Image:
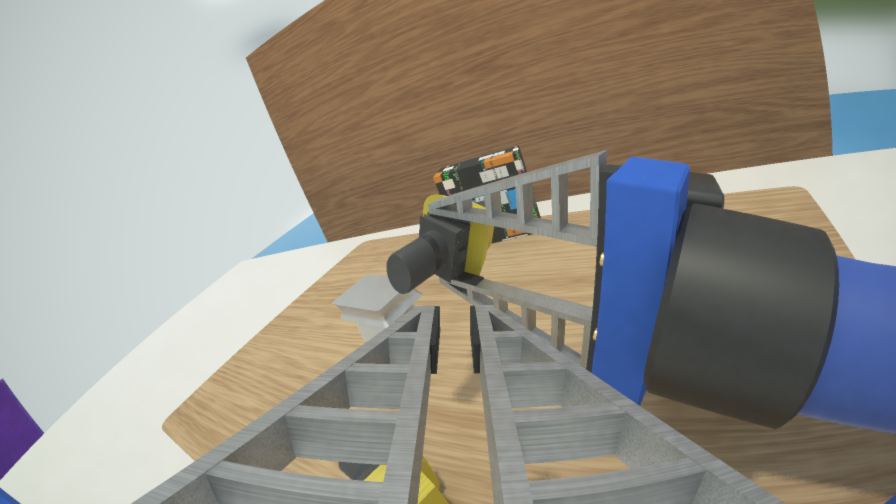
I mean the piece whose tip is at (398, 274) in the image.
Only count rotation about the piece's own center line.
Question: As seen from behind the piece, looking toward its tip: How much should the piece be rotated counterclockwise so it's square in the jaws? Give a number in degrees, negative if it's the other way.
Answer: -15
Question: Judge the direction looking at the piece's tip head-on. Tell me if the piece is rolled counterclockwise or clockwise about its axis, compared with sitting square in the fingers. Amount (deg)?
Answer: 15° clockwise
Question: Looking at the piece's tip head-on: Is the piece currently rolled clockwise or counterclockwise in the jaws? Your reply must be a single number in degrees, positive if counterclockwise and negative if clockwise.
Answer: -15
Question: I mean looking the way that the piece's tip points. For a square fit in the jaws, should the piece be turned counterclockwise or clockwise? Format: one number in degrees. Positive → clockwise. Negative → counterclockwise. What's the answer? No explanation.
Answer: +15
